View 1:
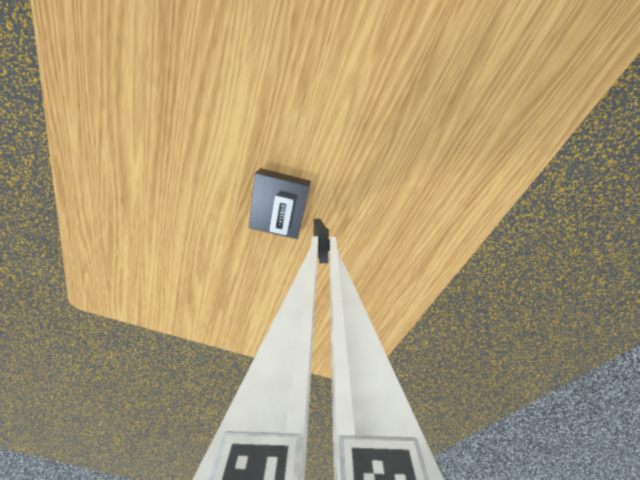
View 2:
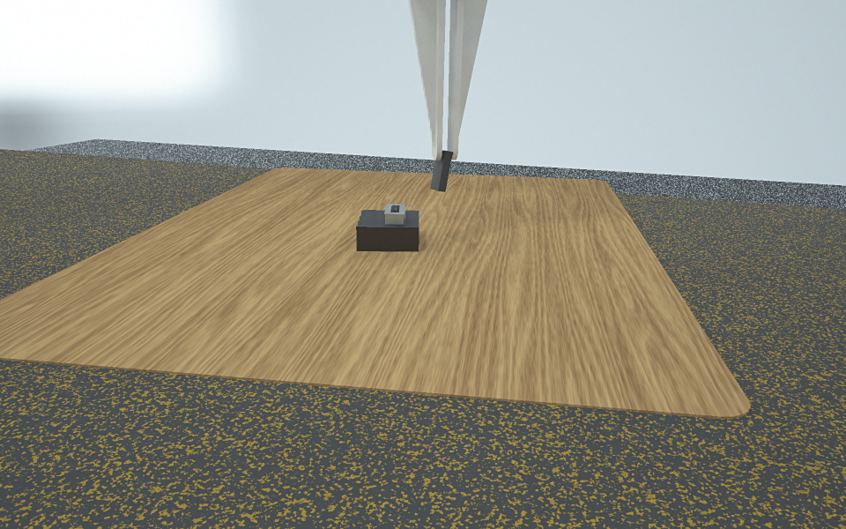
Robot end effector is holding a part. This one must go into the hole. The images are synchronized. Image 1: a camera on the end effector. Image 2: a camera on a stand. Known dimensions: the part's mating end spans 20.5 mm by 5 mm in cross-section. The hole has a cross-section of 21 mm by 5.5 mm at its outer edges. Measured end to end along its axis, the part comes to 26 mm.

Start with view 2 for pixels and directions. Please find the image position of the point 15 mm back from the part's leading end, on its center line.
x=441, y=167
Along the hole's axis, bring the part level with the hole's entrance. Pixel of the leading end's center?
x=437, y=209
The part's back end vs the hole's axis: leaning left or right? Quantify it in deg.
9.4 degrees right
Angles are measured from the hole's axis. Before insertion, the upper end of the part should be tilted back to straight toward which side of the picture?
Left
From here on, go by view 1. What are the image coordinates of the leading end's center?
x=317, y=232
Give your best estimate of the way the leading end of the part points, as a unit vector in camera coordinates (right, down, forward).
[-0.17, -0.35, 0.92]
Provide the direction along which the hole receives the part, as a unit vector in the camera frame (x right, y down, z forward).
[0.02, -0.47, 0.88]
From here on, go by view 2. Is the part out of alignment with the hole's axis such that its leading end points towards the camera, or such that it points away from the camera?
Towards
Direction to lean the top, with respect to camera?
Toward the camera.
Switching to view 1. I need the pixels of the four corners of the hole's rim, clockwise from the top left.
x=279, y=202, x=287, y=203, x=282, y=229, x=275, y=228
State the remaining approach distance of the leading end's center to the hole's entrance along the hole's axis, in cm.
1.3 cm
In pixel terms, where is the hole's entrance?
x=281, y=216
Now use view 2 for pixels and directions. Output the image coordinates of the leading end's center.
x=437, y=190
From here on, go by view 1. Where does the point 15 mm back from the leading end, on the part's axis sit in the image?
x=320, y=240
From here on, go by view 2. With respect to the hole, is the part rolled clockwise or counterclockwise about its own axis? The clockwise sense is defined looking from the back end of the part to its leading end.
Counterclockwise
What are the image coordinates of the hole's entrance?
x=395, y=208
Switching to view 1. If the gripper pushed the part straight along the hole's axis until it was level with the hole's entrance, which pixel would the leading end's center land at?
x=317, y=225
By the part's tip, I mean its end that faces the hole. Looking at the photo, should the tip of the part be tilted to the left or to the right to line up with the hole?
To the right.
